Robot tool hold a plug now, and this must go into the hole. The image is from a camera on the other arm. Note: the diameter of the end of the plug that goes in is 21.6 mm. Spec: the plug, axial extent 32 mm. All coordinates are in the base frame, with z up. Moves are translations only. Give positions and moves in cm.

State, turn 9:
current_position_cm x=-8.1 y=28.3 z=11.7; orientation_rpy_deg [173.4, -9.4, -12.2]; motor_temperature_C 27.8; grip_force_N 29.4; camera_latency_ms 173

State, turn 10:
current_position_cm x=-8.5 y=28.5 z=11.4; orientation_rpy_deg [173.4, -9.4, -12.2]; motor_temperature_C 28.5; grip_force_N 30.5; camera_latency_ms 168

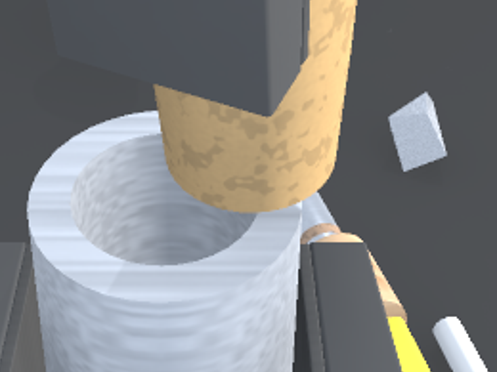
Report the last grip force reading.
30.5 N

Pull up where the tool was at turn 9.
x=-8.1 y=28.3 z=11.7

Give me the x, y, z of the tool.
x=-8.5 y=28.5 z=11.4
